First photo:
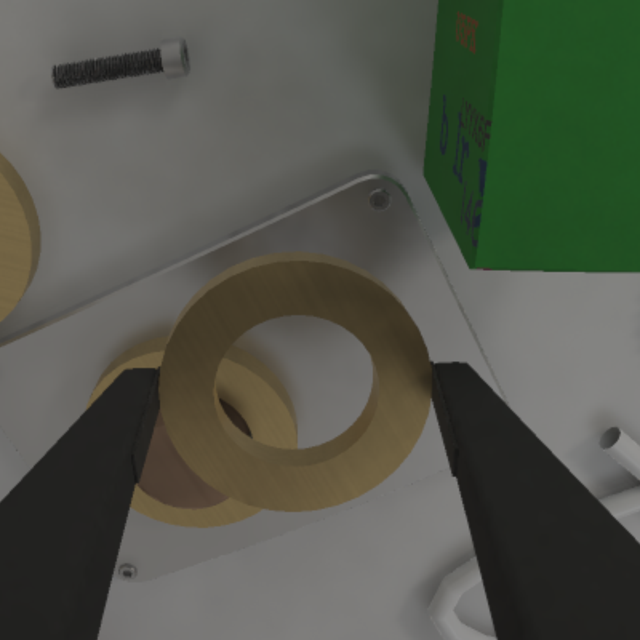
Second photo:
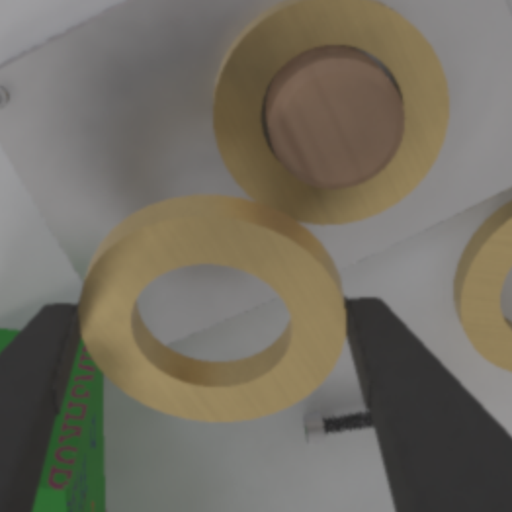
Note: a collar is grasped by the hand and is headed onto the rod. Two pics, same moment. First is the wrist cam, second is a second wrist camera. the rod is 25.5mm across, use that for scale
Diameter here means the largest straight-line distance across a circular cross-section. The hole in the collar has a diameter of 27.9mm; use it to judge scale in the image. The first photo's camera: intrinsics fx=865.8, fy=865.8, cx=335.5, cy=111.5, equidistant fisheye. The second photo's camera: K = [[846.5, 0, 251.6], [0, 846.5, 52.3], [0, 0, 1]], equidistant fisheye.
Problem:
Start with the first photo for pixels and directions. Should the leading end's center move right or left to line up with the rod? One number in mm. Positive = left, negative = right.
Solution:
18.5

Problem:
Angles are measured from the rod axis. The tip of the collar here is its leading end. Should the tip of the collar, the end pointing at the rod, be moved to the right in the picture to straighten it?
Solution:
Yes

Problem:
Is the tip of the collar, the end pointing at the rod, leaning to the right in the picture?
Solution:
No

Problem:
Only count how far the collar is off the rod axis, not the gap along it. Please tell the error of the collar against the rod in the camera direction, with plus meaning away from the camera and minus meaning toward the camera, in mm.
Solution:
-31.9 mm

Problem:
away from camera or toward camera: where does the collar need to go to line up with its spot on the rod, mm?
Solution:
away from camera, 31.9 mm

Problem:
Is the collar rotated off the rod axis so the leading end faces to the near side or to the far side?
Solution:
Far side

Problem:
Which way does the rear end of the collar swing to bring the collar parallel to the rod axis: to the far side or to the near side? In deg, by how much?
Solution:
9 degrees to the far side
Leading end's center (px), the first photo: (294, 378)
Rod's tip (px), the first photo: (184, 466)
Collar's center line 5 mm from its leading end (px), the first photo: (296, 388)
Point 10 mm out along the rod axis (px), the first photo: (178, 495)
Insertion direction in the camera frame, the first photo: [-0.04, -0.20, 0.98]
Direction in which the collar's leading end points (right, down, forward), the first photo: [-0.11, -0.06, 0.99]
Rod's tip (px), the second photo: (339, 128)
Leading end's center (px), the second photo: (214, 304)
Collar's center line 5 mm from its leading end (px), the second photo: (211, 321)
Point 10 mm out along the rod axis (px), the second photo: (347, 146)
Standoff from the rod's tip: 13.2 mm
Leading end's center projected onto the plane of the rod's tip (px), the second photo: (214, 270)
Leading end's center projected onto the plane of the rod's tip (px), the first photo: (294, 345)

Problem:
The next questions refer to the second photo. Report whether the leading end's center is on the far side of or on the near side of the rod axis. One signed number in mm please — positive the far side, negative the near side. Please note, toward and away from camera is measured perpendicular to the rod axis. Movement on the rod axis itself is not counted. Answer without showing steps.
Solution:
24.7

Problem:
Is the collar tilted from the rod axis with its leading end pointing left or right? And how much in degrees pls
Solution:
5 degrees right
